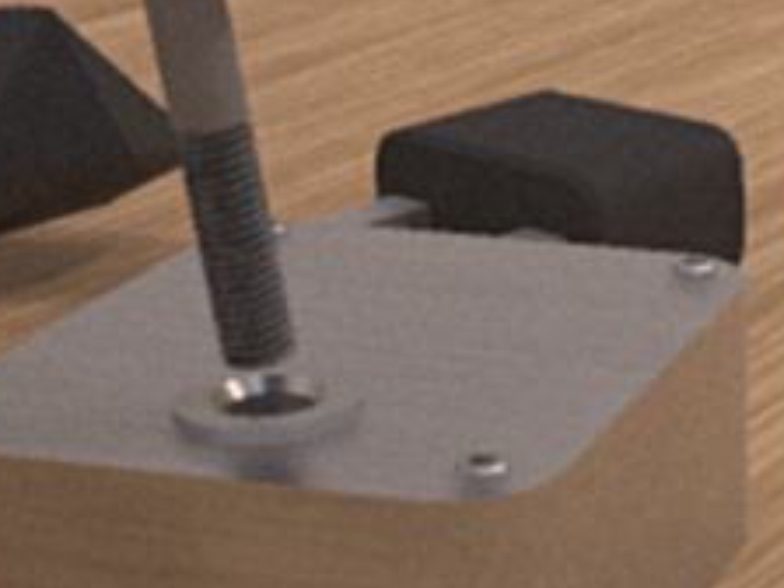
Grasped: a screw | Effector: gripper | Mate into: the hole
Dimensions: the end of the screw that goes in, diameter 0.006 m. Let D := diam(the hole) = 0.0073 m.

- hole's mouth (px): (267, 395)
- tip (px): (260, 355)
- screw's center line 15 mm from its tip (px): (223, 178)
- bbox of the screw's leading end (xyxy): [223, 339, 298, 372]
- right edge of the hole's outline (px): (315, 391)
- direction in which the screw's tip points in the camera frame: [0.07, 0.91, 0.40]
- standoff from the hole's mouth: 3.5 mm
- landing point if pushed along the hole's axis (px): (263, 396)
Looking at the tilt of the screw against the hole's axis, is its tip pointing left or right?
right
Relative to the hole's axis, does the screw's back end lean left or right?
left
